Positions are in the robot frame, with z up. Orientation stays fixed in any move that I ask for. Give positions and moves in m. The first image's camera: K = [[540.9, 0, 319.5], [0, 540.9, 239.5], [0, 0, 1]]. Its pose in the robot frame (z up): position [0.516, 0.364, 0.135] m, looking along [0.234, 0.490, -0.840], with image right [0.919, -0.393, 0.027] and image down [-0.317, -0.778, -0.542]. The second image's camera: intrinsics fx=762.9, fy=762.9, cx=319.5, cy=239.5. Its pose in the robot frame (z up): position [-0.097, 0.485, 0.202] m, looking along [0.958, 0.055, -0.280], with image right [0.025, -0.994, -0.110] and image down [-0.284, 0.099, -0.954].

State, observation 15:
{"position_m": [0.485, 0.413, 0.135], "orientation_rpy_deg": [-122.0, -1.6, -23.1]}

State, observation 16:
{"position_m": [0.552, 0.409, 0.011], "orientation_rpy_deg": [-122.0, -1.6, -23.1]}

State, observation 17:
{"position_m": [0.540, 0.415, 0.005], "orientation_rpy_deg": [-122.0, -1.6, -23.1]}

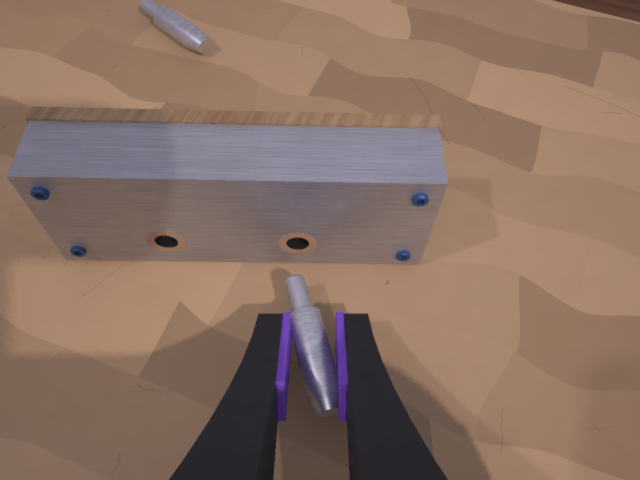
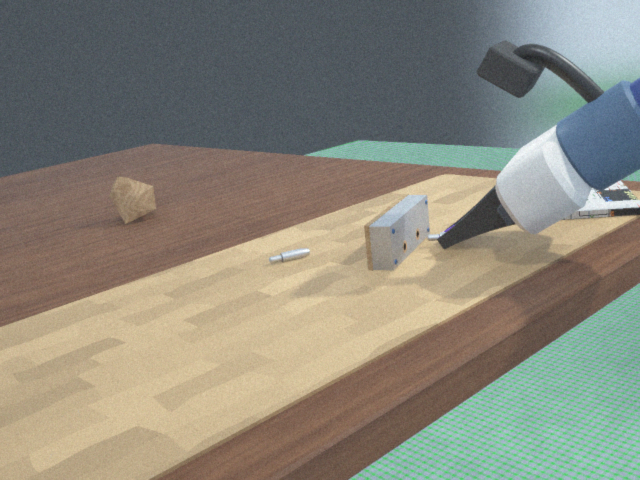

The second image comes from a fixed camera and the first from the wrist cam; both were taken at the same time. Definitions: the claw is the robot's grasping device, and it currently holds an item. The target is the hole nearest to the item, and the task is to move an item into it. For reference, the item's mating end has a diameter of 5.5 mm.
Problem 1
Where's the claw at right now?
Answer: [0.540, 0.415, 0.005]
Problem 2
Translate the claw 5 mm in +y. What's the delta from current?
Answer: [0.000, 0.005, 0.000]
